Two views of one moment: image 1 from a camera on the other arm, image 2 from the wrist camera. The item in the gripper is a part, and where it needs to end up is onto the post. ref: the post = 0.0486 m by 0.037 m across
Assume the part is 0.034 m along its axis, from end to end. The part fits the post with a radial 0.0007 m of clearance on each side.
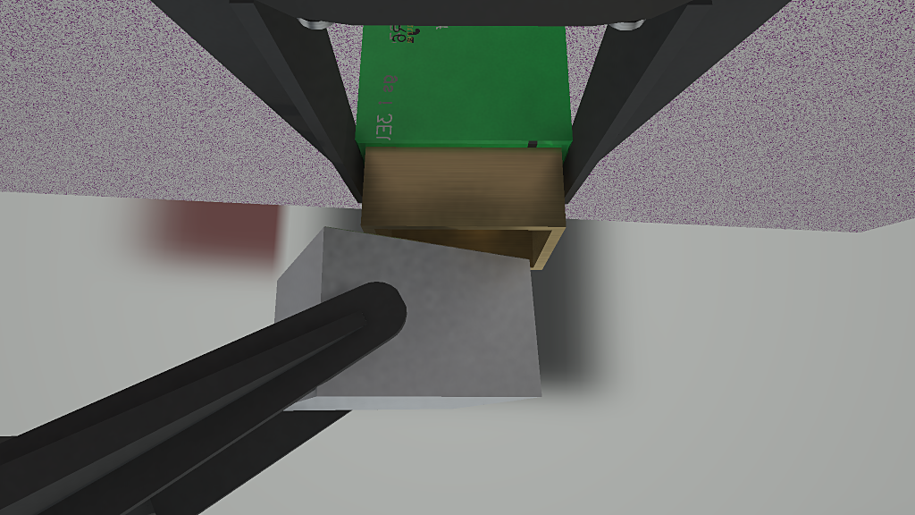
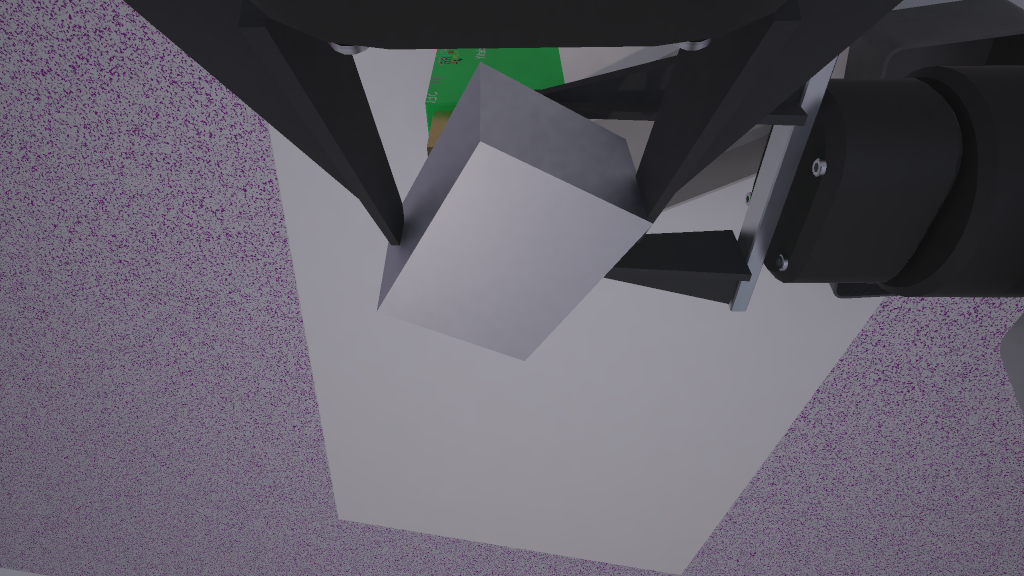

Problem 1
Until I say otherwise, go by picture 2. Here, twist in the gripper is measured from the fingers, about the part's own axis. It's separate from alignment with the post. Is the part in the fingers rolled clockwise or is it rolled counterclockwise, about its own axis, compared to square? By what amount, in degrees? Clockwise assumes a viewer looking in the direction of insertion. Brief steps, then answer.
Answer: Across its leading end, its midline runs from [431, 150] to [567, 212]
Square in the fingers, that would run from [424, 184] to [580, 180]
So it's rolled about 30° clockwise
So: clockwise, 30°
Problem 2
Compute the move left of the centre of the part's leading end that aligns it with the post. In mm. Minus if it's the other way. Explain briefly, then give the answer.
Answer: Leading end at [502, 182], post at [497, 220]
Gap along the axis ≈ 5.8 mm
Pushed straight on, it lands at [502, 171]
Its miss has a component of 4.2 px right
Scale that way ≈ 3.5 px/mm
Offset = 4.2 / 3.5 = 1.2 mm
So: 1.2
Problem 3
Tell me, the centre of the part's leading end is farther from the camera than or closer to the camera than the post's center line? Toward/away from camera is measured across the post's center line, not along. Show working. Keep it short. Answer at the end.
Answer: Picture 2: leading end at [502, 182], post at [497, 220]
Picture 1: leading end at [399, 269], post at [462, 250]
Let g be the gap along the axis, d the offset away from picture 2's camera, and s the offset to the right in picture 2
s ≈ 1.2 mm
In picture 2 it looks -10.0 mm out along the axis: 0.59 g + 0.81 d = -10.0
In picture 1 it looks 5.0 mm out along the axis: 0.95 g + 0.01 d - 0.31 s = 5.0
Solving: g = 5.8 mm, d = -16.6 mm
So: closer
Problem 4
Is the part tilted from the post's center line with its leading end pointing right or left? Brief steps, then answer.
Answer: Leading end at [502, 182]
30 mm back along its center line: [505, 257]
If it were straight, that would be at [502, 252]
The difference has a component of 3.8 px right
At about 4.3 px/mm, that's 3.8 / 4.3 = 0.9 mm
Its rear end leans asin(0.9 / 30) = 2° that way, so its leading end points left
So: left
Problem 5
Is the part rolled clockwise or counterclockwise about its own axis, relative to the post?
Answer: clockwise
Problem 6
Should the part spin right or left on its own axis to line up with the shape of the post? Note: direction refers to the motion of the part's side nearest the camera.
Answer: left
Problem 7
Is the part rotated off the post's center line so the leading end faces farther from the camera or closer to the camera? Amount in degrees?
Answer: closer, 3°
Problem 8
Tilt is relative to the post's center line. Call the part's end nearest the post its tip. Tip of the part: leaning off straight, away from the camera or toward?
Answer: Toward
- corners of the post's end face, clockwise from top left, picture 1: [360, 225], [566, 226], [542, 269], [381, 268]
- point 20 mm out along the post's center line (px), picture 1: [462, 324]
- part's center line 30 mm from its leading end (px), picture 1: [400, 385]
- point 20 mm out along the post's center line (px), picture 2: [497, 263]
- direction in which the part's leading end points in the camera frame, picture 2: [-0.03, -0.71, 0.71]
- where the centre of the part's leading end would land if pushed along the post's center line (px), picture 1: [400, 248]
